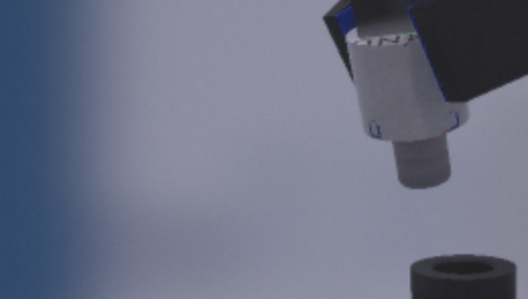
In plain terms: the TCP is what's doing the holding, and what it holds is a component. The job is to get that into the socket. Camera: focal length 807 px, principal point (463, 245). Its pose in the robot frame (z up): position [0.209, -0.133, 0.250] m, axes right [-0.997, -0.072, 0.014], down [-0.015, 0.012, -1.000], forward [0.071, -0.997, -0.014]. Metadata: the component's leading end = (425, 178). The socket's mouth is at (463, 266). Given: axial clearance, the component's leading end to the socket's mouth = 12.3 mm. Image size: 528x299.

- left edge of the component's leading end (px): (400, 181)
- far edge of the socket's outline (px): (462, 259)
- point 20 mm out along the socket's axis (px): (463, 136)
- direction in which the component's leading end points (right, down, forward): [0.12, 0.87, 0.49]
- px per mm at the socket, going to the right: 6.4
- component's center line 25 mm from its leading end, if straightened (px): (423, 22)
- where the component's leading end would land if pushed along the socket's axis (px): (426, 250)
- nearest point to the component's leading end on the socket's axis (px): (463, 187)

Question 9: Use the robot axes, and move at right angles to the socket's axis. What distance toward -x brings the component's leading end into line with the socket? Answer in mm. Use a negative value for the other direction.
+7

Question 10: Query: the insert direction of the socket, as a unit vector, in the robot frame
[0.00, -0.19, -0.98]

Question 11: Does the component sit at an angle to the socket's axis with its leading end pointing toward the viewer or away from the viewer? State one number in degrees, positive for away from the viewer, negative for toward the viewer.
+17

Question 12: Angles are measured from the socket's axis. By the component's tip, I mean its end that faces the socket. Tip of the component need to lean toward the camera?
Yes

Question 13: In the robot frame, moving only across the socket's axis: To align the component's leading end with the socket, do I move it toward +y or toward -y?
+y

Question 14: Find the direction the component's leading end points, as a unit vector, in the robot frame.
[-0.09, -0.48, -0.87]

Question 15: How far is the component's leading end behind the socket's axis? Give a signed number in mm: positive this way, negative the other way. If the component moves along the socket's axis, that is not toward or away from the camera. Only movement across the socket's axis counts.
+11

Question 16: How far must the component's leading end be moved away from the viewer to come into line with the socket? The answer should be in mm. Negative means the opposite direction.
-11

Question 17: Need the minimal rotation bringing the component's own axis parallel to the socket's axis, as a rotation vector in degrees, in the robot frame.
[18, -5, 1]

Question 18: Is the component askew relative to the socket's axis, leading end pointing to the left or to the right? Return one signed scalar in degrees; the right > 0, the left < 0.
+7

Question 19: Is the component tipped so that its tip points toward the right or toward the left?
Its tip points toward the right.

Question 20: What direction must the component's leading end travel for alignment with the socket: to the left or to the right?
right

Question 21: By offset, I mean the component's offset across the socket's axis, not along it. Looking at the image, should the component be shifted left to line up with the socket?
No
